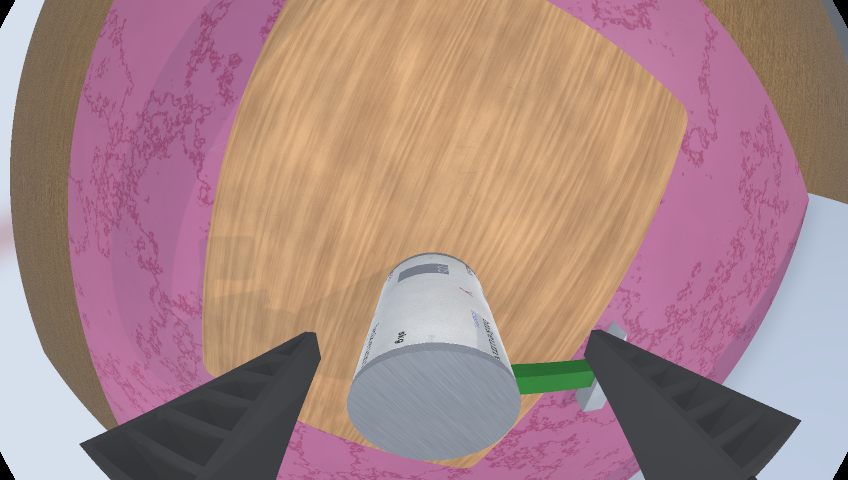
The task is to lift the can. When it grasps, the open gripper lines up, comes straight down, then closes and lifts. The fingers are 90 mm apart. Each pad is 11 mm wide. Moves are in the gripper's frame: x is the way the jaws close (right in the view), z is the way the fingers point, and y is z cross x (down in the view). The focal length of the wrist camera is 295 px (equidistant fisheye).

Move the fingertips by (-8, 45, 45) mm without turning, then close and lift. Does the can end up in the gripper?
Yes

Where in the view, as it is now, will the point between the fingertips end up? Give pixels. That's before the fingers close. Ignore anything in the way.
(430, 366)

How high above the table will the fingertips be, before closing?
74 mm

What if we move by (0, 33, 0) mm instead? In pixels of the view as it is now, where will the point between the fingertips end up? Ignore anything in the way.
(452, 419)

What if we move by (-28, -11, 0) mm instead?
(365, 321)

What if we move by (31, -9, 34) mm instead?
(525, 282)

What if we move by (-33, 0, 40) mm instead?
(374, 294)

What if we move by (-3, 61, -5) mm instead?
(441, 466)

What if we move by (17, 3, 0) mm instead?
(510, 358)

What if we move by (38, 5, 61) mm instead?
(519, 284)
